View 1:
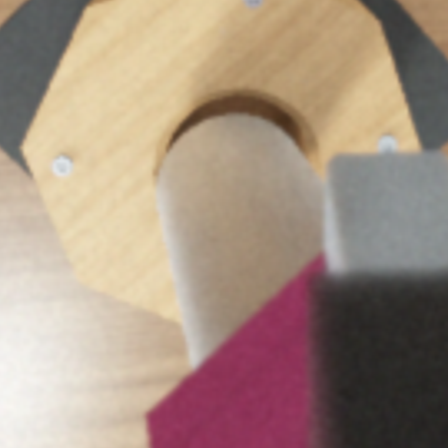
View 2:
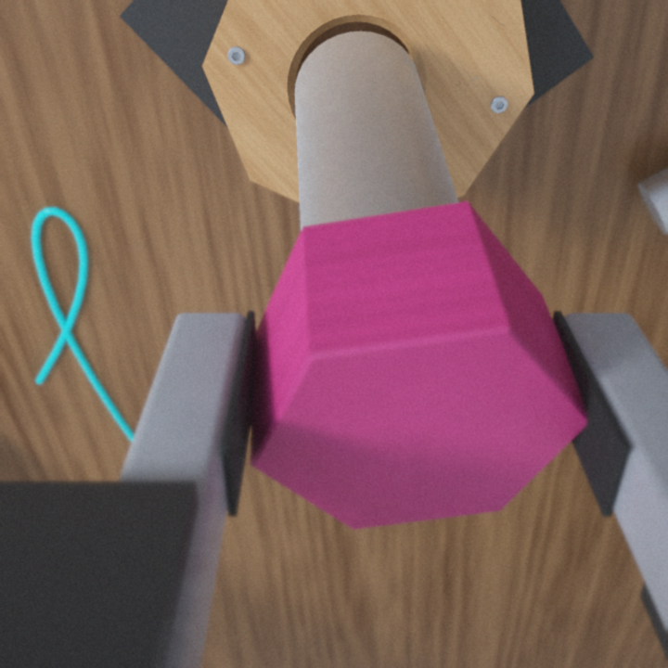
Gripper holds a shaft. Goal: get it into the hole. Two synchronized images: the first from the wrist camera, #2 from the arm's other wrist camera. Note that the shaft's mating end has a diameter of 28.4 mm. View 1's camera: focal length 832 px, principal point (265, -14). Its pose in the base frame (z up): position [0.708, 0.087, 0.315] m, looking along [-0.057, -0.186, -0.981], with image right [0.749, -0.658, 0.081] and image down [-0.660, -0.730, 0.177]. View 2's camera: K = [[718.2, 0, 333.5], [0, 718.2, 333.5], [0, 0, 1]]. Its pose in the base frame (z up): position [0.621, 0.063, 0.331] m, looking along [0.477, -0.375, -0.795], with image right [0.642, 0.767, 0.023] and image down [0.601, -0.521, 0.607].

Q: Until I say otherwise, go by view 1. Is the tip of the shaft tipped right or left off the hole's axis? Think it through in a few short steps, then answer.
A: Tip at (232, 187)
50 mm back along its center line: (299, 331)
If it were straight, that would be at (249, 350)
The difference has a component of 52.0 px right
At about 7.81 px/mm, that's 52.0 / 7.81 = 6.7 mm
Its rear end leans asin(6.7 / 50) = 8° that way, so its tip points left
Answer: Left

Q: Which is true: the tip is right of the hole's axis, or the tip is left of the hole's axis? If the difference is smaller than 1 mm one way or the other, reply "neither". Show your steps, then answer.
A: Tip at (232, 187), hole at (238, 169)
Gap along the axis ≈ 8.0 mm
Pushed straight in, it lands at (230, 171)
Its miss has a component of 7.4 px left
Scale that way ≈ 5.11 px/mm
Offset = 7.4 / 5.11 = 1.4 mm
Answer: Left

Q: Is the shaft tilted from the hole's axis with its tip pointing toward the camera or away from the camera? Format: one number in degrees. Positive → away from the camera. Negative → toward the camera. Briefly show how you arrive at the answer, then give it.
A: Tip at (232, 187)
50 mm back along its center line: (299, 331)
If it were straight, that would be at (249, 350)
The difference has a component of 9.3 px toward the camera
At about 7.06 px/mm, that's 9.3 / 7.06 = 1.3 mm
Its rear end leans asin(1.3 / 50) = 1° that way, so its tip points away from the camera
Answer: 1

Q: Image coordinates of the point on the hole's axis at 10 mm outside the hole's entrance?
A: (240, 190)

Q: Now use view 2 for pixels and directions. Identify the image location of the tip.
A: (357, 94)

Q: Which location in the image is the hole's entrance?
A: (356, 88)

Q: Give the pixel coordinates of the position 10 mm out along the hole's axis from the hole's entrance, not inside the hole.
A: (358, 103)

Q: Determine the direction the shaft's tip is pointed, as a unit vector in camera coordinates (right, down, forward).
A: [-0.06, -0.70, 0.71]

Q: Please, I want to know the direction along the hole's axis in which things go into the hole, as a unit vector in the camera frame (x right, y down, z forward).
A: [-0.02, -0.61, 0.79]

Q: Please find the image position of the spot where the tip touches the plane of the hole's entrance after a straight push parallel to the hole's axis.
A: (355, 82)

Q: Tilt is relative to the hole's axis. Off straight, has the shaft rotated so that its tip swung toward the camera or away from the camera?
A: Toward the camera
